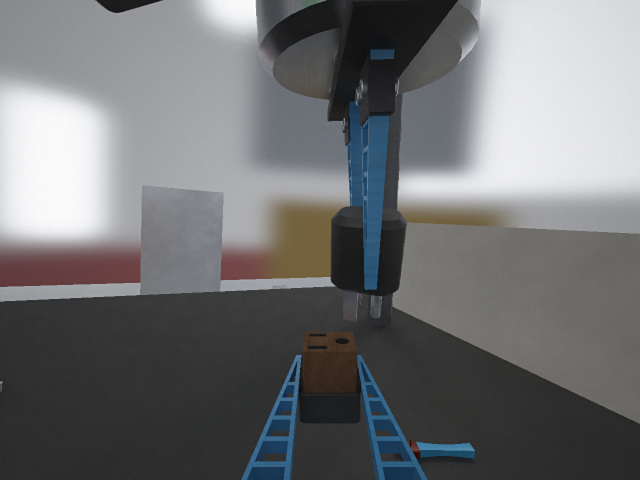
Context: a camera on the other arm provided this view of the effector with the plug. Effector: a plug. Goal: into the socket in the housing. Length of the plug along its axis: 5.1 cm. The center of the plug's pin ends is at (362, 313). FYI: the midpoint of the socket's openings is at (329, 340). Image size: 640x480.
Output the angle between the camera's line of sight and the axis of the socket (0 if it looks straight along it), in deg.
66°

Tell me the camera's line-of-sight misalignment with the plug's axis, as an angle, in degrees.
53°

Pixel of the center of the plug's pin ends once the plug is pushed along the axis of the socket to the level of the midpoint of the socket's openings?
(362, 331)

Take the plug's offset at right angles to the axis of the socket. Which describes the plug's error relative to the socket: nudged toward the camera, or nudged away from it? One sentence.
It's nudged away from the camera.

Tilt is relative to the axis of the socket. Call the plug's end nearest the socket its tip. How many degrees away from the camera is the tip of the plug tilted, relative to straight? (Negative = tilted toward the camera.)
18°

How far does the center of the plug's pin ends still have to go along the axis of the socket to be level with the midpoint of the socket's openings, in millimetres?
8.9 mm

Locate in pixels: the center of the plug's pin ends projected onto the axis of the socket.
(329, 321)

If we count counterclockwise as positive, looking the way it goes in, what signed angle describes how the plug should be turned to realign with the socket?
17°

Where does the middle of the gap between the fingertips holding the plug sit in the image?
(363, 275)
